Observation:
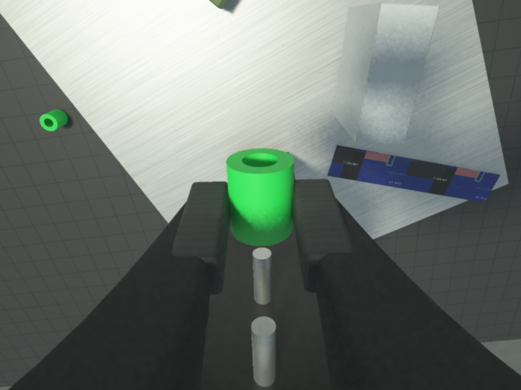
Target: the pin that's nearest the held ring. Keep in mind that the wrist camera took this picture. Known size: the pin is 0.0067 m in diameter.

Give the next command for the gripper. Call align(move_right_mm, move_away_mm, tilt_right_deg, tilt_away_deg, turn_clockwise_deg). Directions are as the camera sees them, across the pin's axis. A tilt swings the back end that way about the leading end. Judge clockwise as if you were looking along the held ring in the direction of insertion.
align(-0.2, -0.1, 0, 0, 0)
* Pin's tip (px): (263, 326)
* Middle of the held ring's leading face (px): (261, 228)
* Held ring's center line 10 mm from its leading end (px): (260, 189)
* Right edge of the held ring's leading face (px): (292, 227)
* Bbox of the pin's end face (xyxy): [251, 316, 275, 336]
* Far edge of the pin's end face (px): (263, 316)
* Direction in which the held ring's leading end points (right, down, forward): [0.02, 0.88, 0.47]
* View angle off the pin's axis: 40 degrees
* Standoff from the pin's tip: 31.8 mm
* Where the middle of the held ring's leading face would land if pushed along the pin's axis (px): (264, 325)
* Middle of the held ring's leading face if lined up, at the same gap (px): (261, 228)
